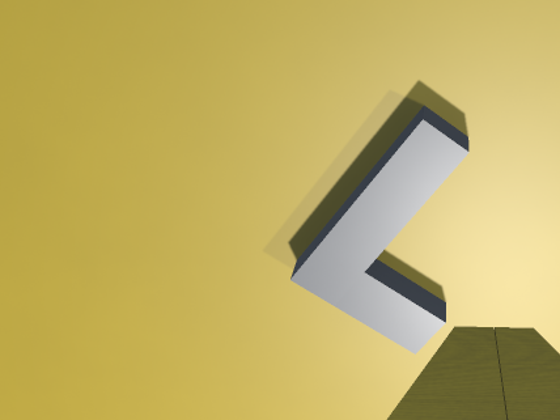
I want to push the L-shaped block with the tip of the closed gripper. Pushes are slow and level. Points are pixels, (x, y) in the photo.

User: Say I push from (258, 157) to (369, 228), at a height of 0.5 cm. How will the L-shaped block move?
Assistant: It slides along with almost no turn.
